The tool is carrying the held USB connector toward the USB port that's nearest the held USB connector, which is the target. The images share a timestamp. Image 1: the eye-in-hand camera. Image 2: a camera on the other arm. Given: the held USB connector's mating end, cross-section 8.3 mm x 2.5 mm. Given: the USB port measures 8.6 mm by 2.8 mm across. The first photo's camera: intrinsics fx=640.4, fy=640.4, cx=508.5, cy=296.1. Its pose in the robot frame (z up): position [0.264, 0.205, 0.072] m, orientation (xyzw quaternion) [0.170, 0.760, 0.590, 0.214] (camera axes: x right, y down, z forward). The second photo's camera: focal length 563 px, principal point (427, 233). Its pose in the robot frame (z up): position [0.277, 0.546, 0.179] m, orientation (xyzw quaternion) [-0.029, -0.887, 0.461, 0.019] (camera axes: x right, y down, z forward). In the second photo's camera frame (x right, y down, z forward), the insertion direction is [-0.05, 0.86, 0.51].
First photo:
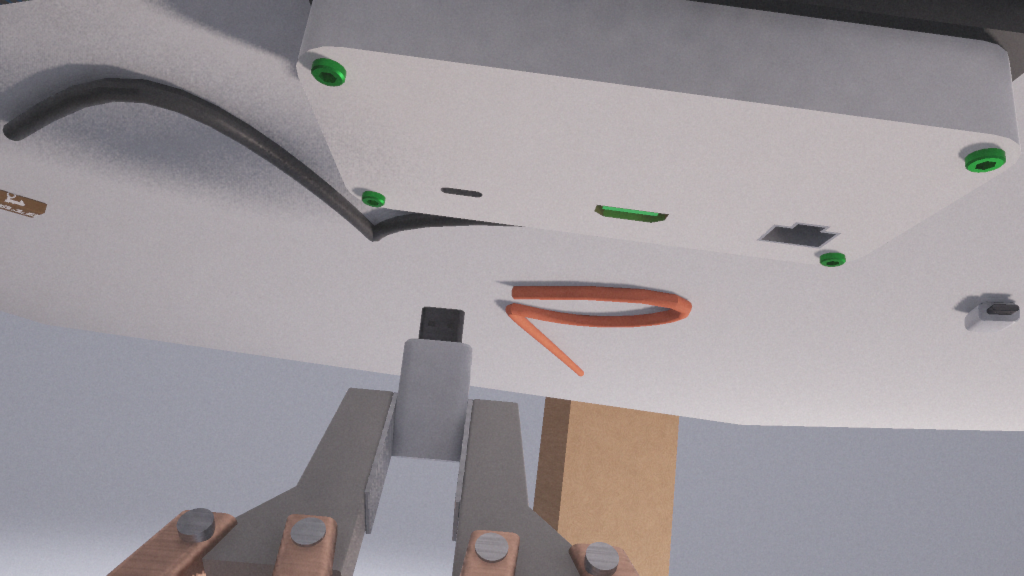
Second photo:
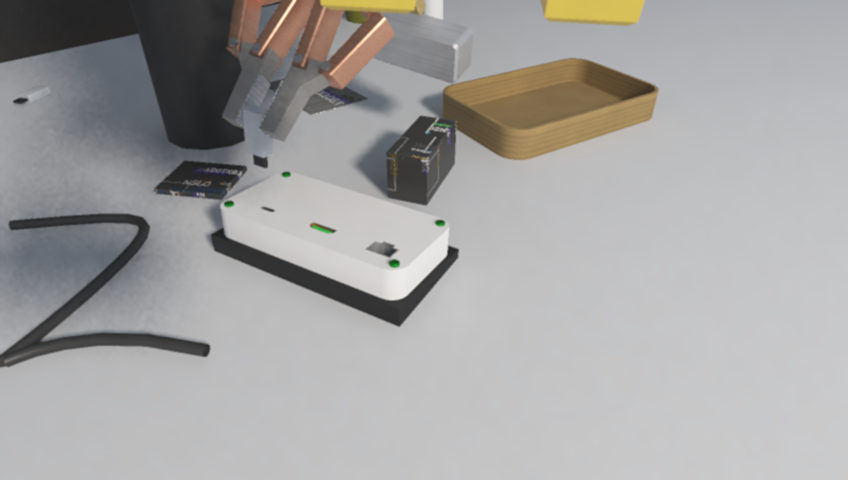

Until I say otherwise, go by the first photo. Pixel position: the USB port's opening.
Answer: (461, 192)
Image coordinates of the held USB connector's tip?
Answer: (443, 309)
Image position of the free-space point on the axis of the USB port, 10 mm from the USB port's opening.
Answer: (454, 238)
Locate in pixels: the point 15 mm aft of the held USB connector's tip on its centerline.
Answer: (434, 386)
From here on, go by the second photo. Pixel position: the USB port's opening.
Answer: (267, 209)
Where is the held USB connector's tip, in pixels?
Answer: (260, 165)
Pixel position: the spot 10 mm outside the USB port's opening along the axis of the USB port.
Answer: (265, 191)
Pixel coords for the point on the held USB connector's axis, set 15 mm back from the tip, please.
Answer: (258, 136)
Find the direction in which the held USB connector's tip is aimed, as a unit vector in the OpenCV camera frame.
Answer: [-0.08, 0.85, 0.53]
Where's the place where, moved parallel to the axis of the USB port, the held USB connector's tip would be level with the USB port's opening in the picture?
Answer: (265, 210)
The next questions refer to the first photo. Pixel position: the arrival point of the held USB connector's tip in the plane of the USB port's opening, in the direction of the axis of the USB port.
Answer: (461, 195)
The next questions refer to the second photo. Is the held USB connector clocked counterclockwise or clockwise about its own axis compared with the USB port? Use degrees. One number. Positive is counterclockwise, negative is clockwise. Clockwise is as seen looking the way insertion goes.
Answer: 0
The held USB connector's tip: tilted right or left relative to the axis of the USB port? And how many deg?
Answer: 1° left
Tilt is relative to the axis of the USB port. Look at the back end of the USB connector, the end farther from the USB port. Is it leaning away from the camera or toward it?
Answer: Toward it
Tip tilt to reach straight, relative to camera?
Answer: 2° toward the camera.
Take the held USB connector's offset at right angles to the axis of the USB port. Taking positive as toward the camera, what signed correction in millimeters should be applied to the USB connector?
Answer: -1 mm
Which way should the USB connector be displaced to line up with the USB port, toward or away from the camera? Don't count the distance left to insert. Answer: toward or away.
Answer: away
